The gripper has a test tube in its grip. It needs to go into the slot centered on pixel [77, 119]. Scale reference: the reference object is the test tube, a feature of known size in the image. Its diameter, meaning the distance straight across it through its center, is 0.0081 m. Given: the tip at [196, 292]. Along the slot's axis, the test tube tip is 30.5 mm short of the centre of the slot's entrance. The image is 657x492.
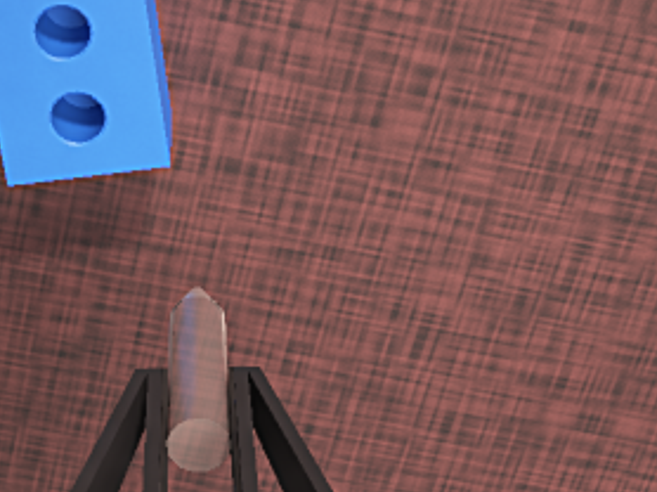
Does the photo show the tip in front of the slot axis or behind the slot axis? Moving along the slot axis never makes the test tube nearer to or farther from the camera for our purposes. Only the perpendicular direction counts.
Behind
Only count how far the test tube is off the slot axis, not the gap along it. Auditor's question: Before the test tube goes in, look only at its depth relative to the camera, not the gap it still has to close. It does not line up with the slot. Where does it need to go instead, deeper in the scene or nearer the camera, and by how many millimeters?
Nearer the camera, 13.3 mm
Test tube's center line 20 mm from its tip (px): [198, 373]
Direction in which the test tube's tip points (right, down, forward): [0.00, -0.34, 0.94]
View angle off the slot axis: 25°
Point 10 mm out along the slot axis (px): [72, 144]
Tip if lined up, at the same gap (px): [60, 204]
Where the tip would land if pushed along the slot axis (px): [194, 197]
